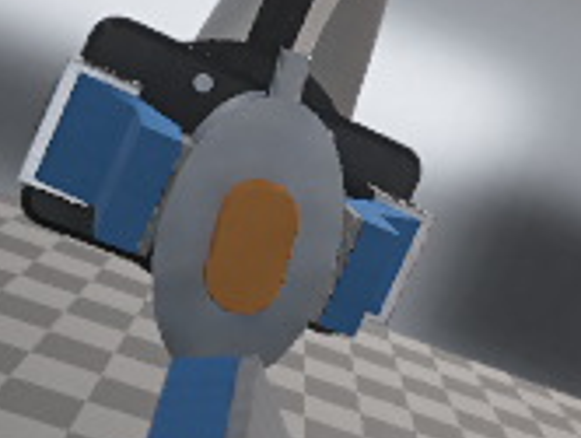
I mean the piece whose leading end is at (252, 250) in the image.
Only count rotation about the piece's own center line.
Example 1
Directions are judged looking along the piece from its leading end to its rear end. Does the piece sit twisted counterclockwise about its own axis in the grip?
yes
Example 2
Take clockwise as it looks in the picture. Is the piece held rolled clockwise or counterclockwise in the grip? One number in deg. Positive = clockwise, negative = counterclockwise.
-8
